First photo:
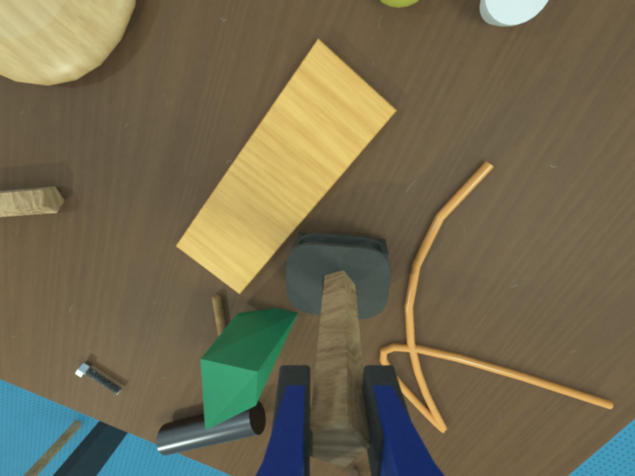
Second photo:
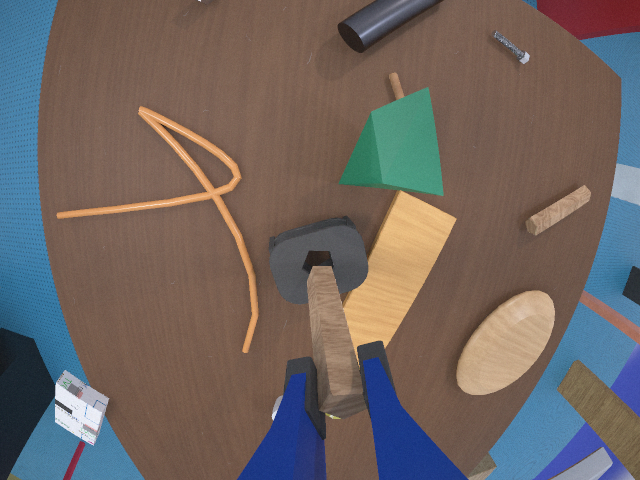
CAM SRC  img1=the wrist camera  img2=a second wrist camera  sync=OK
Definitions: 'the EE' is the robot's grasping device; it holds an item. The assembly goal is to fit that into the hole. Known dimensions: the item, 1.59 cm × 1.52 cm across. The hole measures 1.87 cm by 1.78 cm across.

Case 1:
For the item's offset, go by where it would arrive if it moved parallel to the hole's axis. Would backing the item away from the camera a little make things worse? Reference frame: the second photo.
Yes
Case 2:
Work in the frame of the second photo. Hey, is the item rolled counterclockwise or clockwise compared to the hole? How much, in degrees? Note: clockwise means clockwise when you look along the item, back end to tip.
2 degrees counterclockwise
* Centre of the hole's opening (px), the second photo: x=318, y=264
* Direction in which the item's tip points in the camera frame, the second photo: [-0.08, -0.35, 0.93]
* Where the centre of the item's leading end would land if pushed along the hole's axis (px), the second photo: x=320, y=271
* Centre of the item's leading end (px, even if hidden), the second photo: x=321, y=276
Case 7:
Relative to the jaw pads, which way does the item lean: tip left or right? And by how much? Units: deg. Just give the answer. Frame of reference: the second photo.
5 degrees left
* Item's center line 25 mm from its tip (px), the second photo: x=326, y=301
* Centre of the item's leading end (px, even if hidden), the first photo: x=338, y=284
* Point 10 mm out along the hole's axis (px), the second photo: x=321, y=271
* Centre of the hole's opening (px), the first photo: x=337, y=286
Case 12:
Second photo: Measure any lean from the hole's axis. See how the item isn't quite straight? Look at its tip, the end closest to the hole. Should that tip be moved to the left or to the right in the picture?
Left
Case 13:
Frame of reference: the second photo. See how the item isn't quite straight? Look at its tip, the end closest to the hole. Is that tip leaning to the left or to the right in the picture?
Right
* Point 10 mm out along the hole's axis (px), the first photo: x=336, y=296
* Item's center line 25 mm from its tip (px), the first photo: x=337, y=311
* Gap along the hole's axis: 6.1 mm
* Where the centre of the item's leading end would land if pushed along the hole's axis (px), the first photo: x=338, y=278
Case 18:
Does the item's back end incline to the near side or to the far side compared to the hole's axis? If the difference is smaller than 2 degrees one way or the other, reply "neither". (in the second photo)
neither
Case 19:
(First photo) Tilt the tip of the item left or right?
Right
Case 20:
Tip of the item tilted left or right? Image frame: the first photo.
Left
